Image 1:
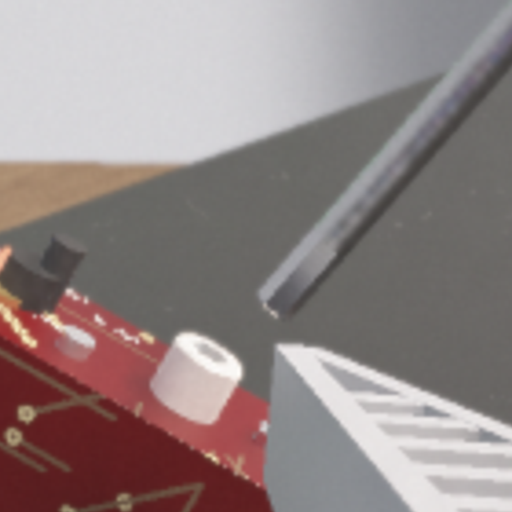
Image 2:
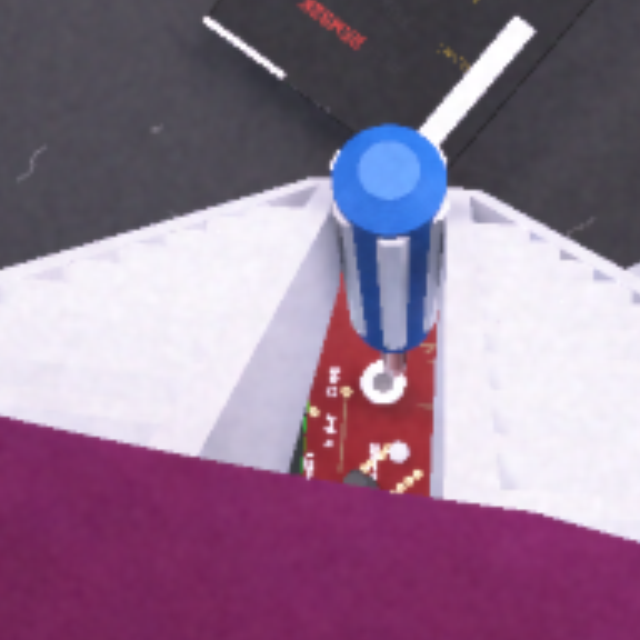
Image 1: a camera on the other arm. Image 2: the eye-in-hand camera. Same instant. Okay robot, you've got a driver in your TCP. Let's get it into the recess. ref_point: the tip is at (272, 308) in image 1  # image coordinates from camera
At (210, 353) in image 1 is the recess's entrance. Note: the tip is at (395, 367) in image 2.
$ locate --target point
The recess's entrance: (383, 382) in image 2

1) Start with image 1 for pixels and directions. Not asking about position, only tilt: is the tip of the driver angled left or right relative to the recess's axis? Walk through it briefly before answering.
Tip at (272, 308)
30 mm back along its center line: (449, 104)
If it were straight, that would be at (408, 77)
The difference has a component of 49.7 px right
At about 9.37 px/mm, that's 49.7 / 9.37 = 5.3 mm
Its tail end leans asin(5.3 / 30) = 10° that way, so its tip points left
=> left

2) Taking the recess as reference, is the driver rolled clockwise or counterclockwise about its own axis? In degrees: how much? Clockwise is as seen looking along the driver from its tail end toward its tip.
Hard to tell from this view: somewhere between 15° clockwise and 18° counterclockwise. A closer look or another angle would help.

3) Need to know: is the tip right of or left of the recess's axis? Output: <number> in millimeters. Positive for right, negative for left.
3.4

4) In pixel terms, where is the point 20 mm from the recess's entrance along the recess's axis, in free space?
(296, 206)

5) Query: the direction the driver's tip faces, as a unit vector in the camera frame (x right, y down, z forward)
[-0.61, 0.75, 0.24]

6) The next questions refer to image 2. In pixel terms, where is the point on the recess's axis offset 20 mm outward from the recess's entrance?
(380, 383)

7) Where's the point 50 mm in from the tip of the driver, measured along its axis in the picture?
(393, 309)

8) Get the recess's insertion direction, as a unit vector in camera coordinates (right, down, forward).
[-0.06, 0.24, 0.97]

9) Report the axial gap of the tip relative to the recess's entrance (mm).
8.9 mm

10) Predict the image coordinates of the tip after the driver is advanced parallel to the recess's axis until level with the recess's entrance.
(395, 367)

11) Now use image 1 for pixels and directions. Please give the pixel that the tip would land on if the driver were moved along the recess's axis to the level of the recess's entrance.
(234, 373)
